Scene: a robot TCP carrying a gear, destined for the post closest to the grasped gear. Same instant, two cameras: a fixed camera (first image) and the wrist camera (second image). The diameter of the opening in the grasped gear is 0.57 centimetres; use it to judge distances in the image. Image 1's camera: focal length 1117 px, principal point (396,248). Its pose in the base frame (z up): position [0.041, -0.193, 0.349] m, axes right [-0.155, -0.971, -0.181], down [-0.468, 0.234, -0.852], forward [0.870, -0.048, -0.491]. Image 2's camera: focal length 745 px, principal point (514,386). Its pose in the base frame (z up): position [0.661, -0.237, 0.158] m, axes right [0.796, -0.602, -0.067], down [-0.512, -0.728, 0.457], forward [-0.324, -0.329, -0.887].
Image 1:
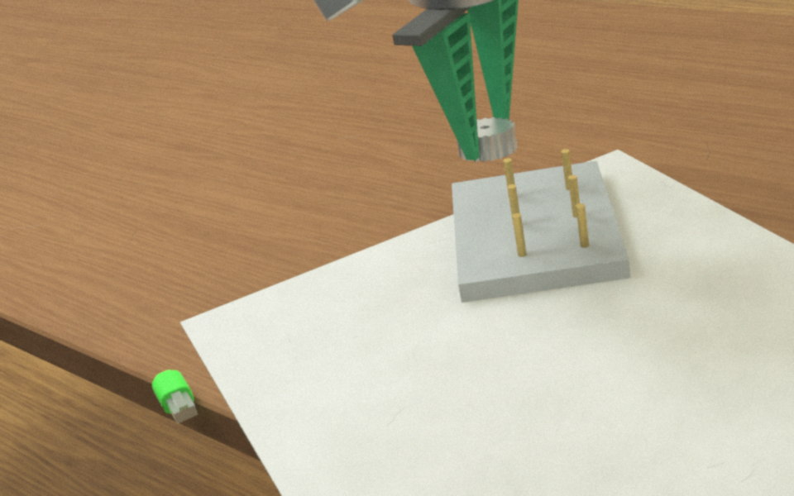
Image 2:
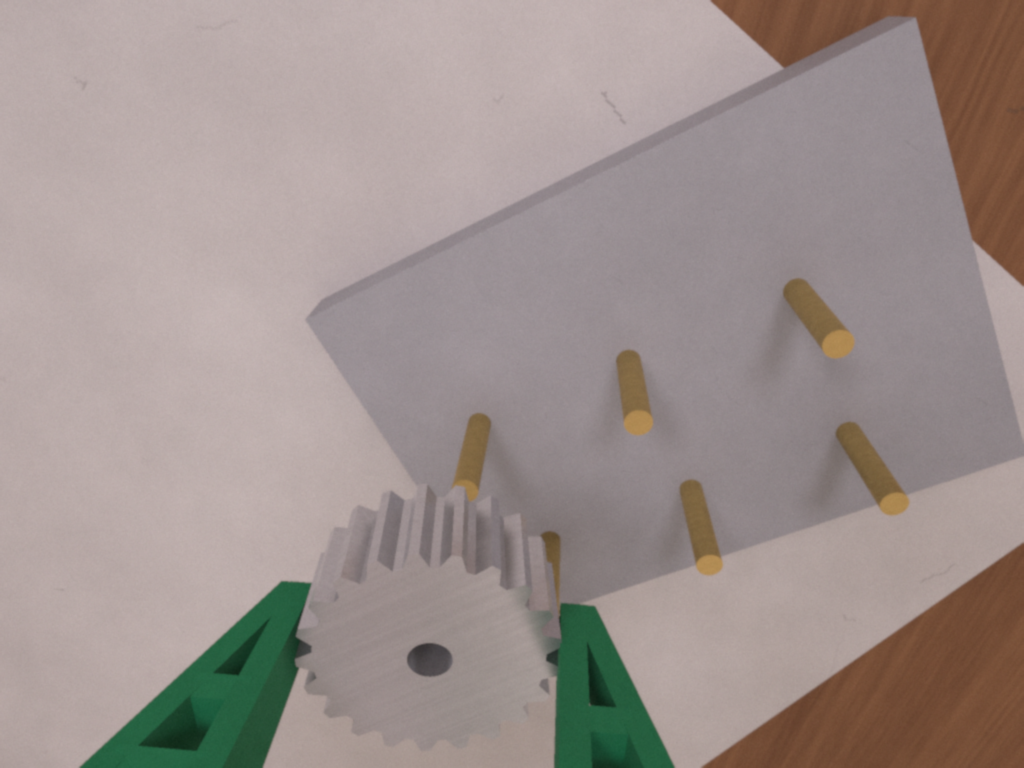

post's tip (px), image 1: (516,215)
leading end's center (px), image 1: (487,151)
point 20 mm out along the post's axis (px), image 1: (511,184)
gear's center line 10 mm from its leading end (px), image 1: (485,134)
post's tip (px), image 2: (464,491)
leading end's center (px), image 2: (436,582)
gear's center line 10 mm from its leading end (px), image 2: (432,634)
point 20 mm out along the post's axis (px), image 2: (450,558)
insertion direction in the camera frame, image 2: [0.07, -0.46, 0.89]
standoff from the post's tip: 40 mm
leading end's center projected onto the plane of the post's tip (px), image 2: (470,436)
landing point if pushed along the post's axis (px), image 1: (497,212)
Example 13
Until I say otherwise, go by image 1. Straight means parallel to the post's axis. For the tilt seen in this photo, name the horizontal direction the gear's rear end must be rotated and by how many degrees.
Left, 1.7°
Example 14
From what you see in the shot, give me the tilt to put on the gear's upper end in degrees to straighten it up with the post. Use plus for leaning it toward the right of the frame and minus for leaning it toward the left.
-1.7°
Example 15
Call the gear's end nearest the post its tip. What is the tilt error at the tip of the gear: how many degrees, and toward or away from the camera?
5.9° toward the camera
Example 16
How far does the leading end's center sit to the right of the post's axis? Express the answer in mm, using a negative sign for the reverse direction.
-10
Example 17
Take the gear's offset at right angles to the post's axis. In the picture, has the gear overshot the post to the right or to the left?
It has overshot to the left.
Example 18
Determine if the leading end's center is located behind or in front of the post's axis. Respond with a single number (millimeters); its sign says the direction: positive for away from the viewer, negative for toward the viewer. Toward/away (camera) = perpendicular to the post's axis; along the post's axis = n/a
7
